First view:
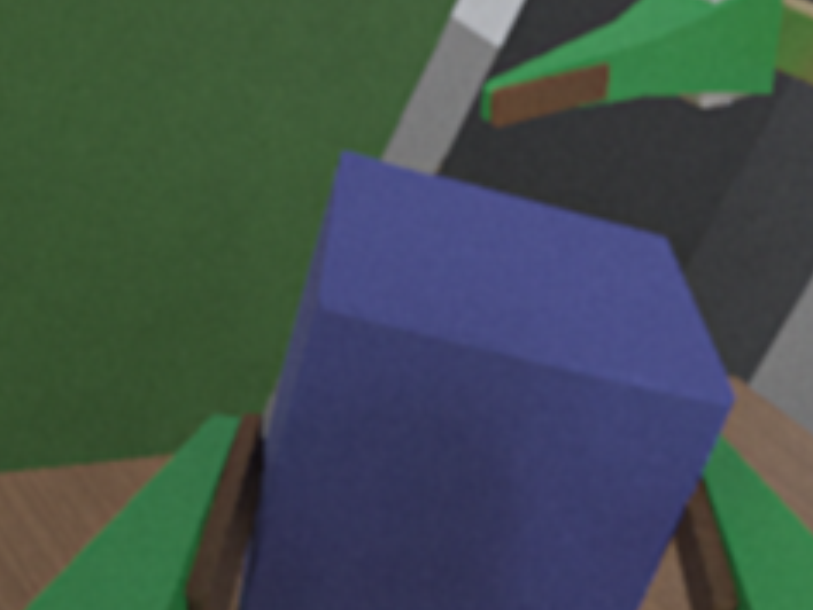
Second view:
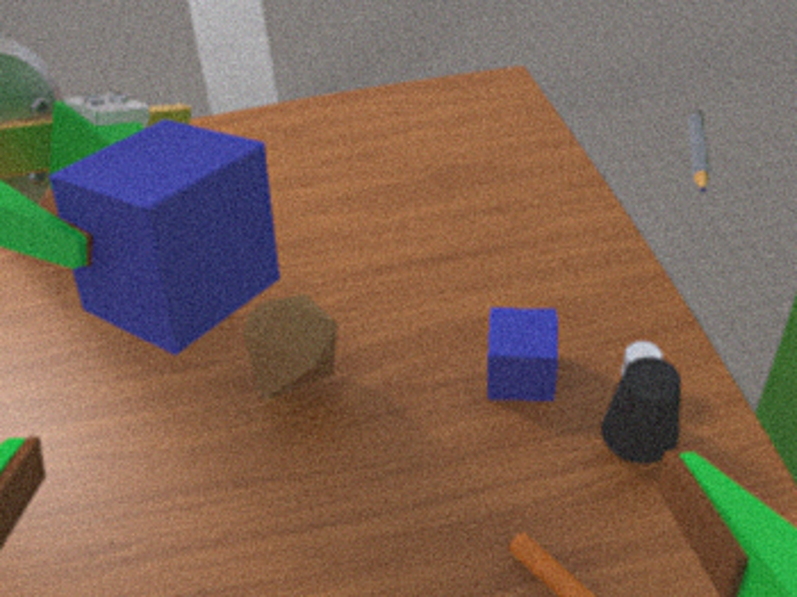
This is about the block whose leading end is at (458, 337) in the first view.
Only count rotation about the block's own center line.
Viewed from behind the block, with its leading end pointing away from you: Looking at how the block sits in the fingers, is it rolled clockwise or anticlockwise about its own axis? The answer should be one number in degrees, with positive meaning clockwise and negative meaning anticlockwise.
15
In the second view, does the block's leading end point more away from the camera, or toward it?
toward
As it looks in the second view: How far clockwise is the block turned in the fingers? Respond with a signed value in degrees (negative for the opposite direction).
-15
